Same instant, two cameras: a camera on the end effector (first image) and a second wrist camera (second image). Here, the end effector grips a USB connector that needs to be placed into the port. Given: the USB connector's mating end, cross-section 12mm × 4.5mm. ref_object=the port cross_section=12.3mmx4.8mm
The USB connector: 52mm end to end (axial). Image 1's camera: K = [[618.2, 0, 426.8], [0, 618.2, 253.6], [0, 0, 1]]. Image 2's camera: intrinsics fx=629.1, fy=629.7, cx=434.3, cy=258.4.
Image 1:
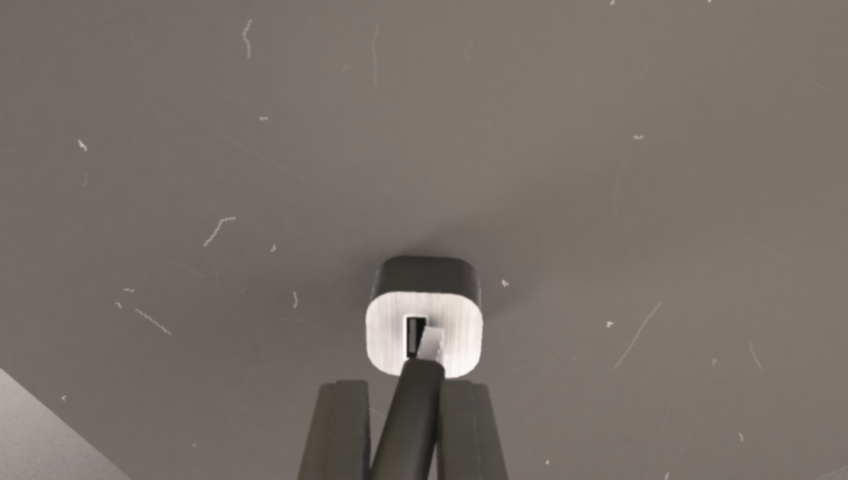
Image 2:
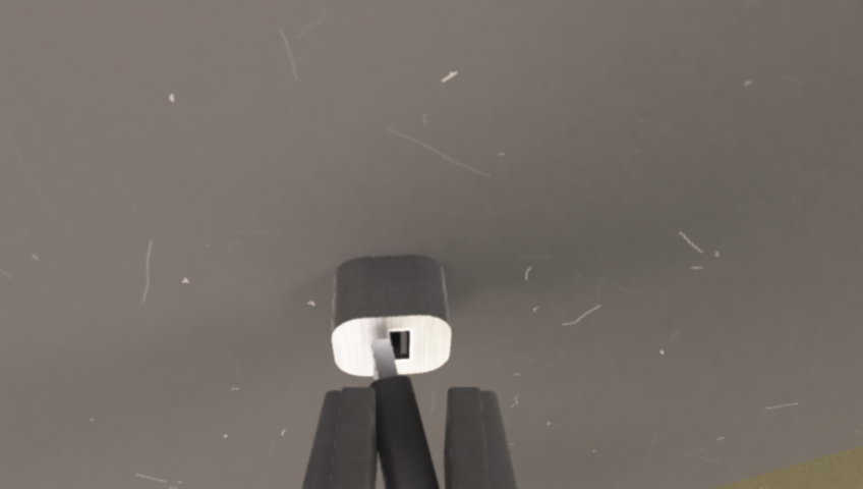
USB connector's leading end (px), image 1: [434, 346]
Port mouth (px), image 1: [416, 338]
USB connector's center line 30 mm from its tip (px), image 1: [407, 449]
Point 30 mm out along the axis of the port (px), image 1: [406, 426]
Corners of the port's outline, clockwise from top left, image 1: [406, 316], [426, 317], [425, 359], [405, 358]
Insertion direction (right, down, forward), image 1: [0.04, -0.46, 0.89]
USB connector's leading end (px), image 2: [381, 356]
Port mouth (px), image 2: [400, 345]
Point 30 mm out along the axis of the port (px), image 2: [407, 468]
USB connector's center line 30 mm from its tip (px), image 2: [406, 470]
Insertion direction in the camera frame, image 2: [-0.09, -0.75, 0.66]
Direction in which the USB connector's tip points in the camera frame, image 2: [-0.23, -0.64, 0.73]
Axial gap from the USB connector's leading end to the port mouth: 0.003 m
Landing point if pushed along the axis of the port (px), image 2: [380, 346]
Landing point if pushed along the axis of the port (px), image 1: [434, 339]
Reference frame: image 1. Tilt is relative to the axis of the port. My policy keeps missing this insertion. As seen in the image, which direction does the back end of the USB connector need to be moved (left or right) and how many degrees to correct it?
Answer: Right, 8 degrees
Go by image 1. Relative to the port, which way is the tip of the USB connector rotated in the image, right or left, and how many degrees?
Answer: Right, 8 degrees
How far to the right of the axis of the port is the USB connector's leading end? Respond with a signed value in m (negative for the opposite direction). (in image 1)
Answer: 0.005
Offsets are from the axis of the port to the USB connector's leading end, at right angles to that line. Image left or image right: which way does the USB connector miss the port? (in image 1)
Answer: Image right
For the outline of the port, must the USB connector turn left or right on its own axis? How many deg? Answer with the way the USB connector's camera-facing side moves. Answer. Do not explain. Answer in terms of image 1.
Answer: 0°
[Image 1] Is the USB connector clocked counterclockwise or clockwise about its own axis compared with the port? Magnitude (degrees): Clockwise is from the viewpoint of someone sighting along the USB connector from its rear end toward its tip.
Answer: 0°
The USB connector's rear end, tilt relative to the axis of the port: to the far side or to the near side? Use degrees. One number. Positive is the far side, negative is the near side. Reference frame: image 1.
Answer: 8
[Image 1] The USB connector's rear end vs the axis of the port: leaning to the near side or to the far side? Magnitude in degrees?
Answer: Far side, 8°
